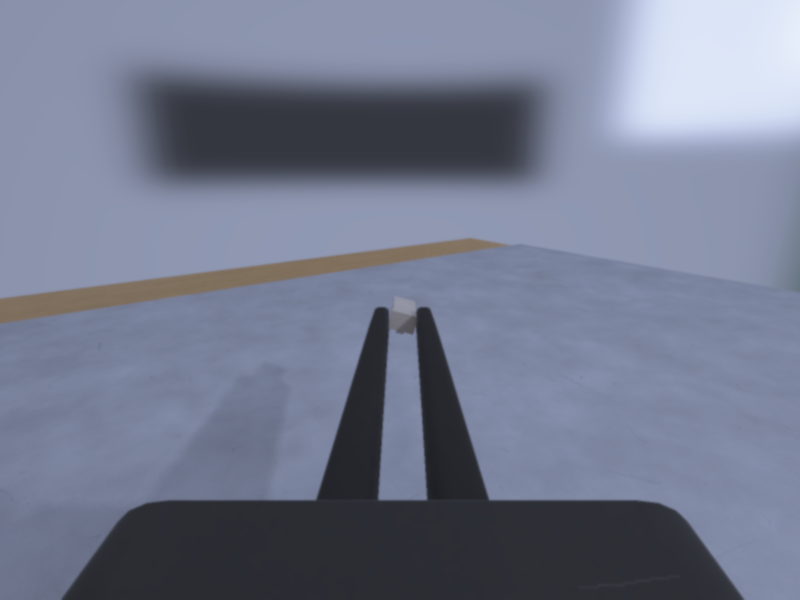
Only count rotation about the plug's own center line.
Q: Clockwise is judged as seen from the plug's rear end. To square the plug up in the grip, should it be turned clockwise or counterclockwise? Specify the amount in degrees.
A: counterclockwise, 15 degrees
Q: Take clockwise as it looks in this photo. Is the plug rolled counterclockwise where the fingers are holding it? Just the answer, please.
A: no
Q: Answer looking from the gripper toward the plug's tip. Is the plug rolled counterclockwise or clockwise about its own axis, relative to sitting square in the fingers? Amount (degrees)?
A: clockwise, 15 degrees
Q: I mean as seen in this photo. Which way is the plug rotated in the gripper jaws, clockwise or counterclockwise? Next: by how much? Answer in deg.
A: clockwise, 15 degrees
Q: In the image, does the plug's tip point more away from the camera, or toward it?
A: away
